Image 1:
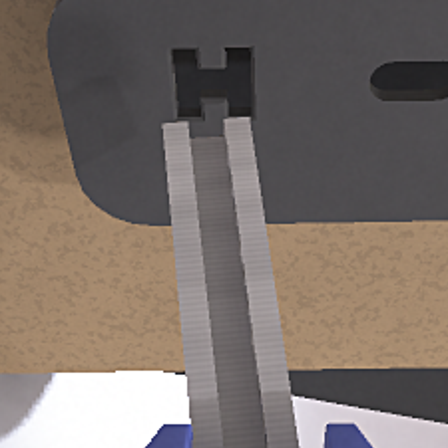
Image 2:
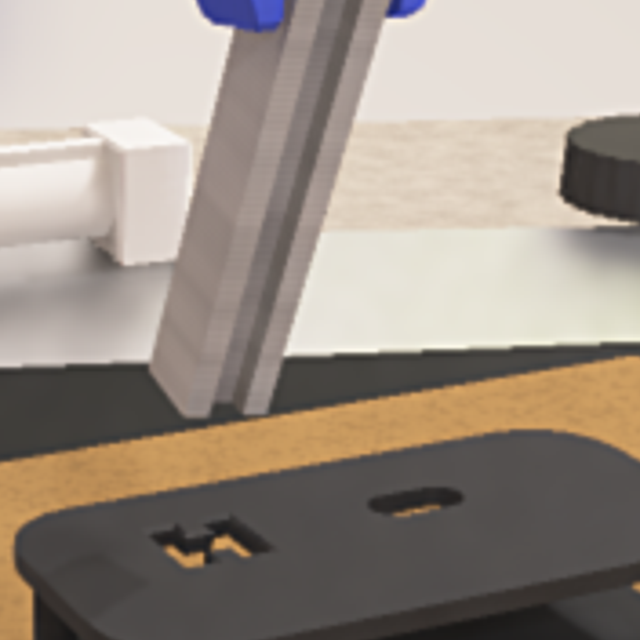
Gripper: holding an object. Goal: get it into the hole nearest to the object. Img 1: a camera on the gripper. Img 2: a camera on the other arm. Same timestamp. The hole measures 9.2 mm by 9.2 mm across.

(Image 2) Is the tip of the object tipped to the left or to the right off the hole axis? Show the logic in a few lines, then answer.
Tip at [205, 395]
30 mm back along its center line: [287, 96]
If it were straight, that would be at [218, 74]
The difference has a component of 69.9 px to the right
At about 11.36 px/mm, that's 69.9 / 11.36 = 6.2 mm
Its back end leans asin(6.2 / 30) = 12° that way, so its tip points to the left
Answer: left
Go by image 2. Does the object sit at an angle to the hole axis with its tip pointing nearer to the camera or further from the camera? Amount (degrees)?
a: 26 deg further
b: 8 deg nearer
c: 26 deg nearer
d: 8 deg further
d
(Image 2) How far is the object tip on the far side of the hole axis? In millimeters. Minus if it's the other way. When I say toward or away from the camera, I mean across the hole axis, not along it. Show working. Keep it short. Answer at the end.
Image 2: tip at [205, 395], hole at [208, 539]
Image 1: tip at [207, 146], hole at [212, 85]
Let g be the gap along the axis, d the offset away from image 2's camera, and s the offset to the right in image 2
s ≈ -0.9 mm
In image 2 it looks 13.9 mm out along the axis: 0.91 g + 0.4 d = 13.9
In image 1 it looks 6.2 mm out along the axis: 0.54 g - 0.78 d + 0.31 s = 6.2
Solving: g = 14.5 mm, d = 1.7 mm
Answer: 1.7
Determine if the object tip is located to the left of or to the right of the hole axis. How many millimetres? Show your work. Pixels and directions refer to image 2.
Tip at [205, 395], hole at [208, 539]
Gap along the axis ≈ 14.5 mm
Pushed straight in, it lands at [200, 532]
Its miss has a component of 8.7 px to the left
Scale that way ≈ 9.99 px/mm
Offset = 8.7 / 9.99 = 0.9 mm
Answer: 0.9 mm left
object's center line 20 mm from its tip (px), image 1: [226, 307]
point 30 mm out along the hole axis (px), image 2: [221, 241]
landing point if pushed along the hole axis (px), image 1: [211, 70]
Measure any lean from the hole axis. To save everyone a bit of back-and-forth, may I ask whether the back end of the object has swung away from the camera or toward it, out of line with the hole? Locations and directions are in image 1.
Away
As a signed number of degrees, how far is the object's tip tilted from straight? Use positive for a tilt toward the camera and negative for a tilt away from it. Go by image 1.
+12°
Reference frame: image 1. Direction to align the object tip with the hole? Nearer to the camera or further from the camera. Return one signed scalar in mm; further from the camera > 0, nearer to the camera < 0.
1.9
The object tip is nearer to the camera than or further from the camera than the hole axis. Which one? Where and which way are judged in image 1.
nearer
